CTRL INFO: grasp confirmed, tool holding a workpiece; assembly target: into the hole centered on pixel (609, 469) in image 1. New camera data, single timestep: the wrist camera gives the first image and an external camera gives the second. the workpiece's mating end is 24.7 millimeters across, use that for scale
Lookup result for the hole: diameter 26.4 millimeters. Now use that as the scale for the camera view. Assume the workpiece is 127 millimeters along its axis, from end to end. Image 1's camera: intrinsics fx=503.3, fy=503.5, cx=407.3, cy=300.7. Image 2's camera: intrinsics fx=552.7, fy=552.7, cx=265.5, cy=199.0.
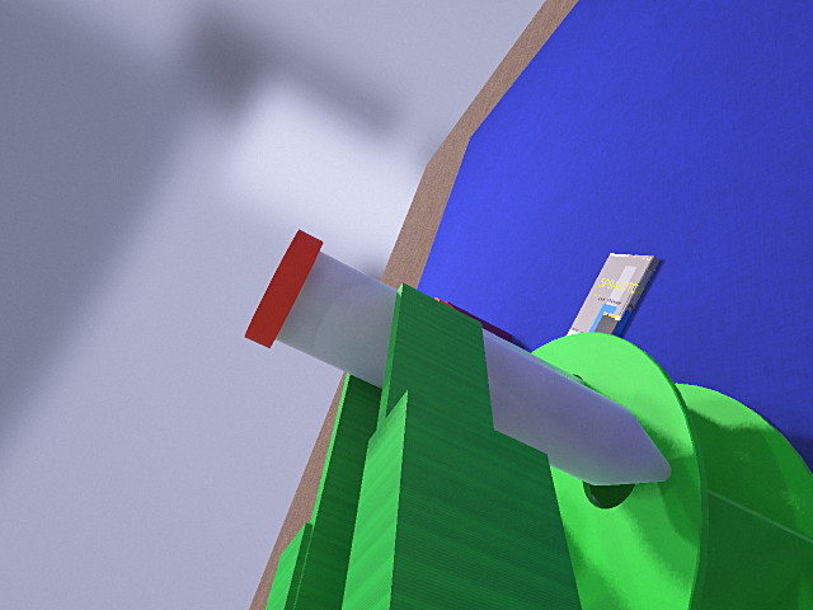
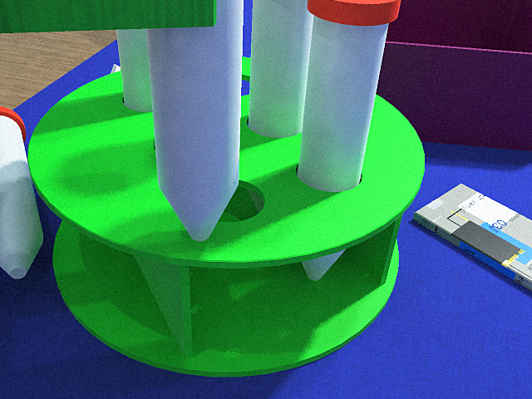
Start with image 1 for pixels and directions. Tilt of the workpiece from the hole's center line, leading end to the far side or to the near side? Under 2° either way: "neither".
neither
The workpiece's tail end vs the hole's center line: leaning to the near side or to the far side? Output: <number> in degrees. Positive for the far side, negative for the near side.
0
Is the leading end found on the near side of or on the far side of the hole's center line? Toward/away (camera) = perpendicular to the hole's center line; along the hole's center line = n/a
Near side
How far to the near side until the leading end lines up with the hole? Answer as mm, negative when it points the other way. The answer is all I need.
-21.4
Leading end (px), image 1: [662, 471]
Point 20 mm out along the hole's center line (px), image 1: [562, 447]
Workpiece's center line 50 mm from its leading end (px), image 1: [527, 406]
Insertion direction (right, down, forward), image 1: [0.87, 0.44, 0.22]
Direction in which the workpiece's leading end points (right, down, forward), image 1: [0.87, 0.44, 0.22]
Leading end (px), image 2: [200, 235]
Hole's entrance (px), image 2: [228, 199]
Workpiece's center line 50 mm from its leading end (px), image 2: [196, 98]
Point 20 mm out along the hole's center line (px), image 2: [229, 152]
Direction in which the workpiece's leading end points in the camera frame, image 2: [-0.05, 0.80, 0.59]
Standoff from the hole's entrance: 0.2 mm
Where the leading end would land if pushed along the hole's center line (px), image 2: [200, 235]
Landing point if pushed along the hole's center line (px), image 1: [663, 471]
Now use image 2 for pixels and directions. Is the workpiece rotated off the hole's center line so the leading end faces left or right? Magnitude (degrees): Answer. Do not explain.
0°
